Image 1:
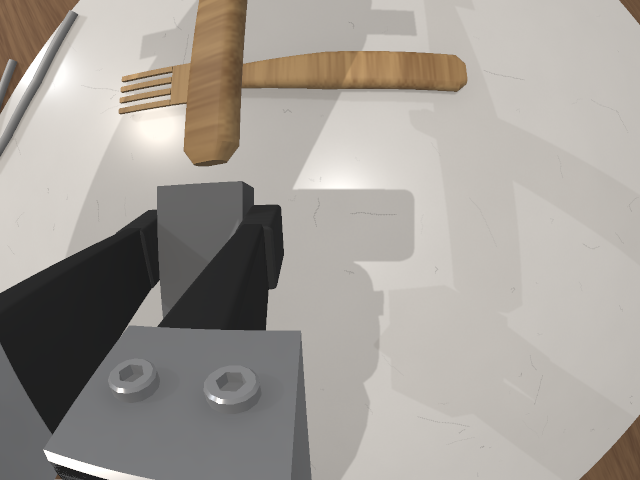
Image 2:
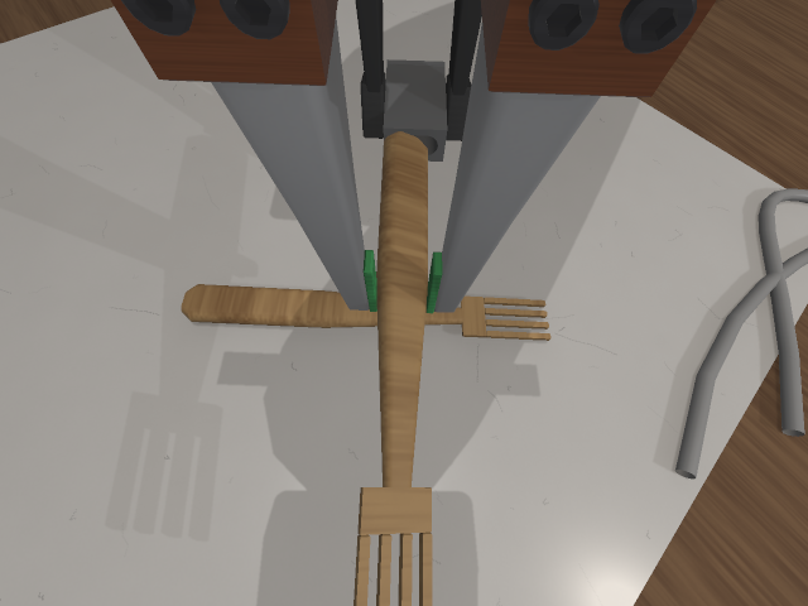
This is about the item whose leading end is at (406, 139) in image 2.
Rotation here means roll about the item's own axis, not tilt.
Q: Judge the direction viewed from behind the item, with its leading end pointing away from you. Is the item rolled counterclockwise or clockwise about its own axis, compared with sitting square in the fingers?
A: Clockwise
